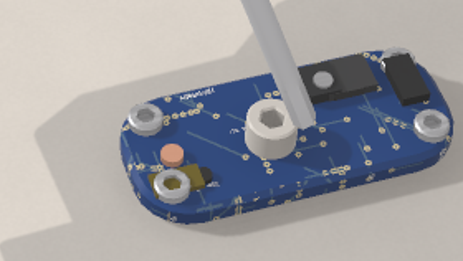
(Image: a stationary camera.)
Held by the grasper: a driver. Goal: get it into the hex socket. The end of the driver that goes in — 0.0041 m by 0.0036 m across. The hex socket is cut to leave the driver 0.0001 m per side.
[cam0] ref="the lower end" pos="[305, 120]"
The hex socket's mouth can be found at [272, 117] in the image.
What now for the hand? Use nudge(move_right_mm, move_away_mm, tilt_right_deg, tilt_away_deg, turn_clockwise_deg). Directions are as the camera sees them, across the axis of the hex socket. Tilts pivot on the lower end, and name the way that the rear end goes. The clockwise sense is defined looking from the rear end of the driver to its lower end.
nudge(-5.4, 10.8, 20, 0, 0)
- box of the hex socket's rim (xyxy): [261, 108, 284, 126]
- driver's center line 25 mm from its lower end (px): [262, 17]
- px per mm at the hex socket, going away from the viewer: 4.5
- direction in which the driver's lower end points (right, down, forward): [0.34, 0.71, 0.62]
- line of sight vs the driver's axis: 43 deg
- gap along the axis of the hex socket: 13.5 mm
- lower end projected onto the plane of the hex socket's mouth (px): [298, 171]
